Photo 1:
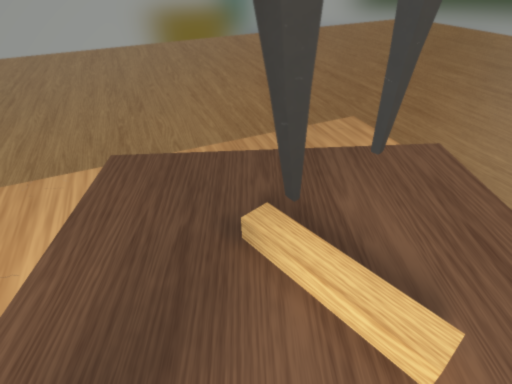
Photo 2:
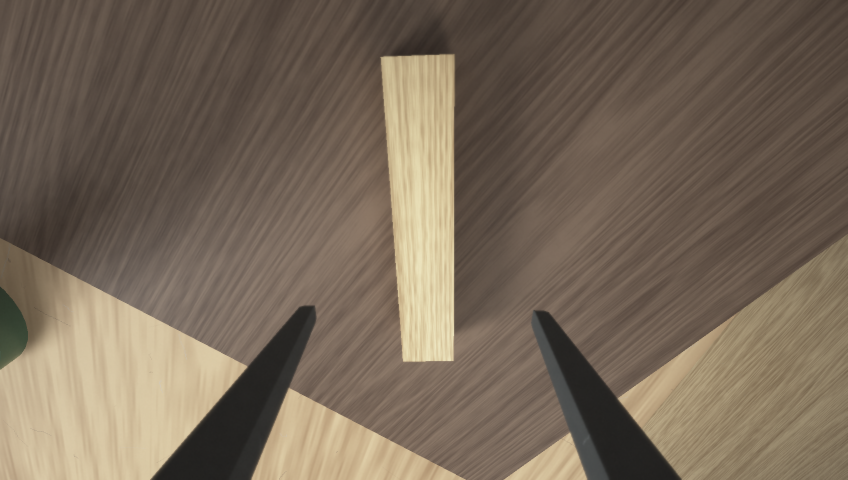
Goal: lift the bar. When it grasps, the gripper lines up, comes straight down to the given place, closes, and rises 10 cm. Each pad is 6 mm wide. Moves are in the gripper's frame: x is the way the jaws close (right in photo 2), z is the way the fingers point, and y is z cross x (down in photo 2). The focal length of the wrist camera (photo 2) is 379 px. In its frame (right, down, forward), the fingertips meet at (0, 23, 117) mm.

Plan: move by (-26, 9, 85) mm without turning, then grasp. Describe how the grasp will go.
A finger hits the bar on the way in.
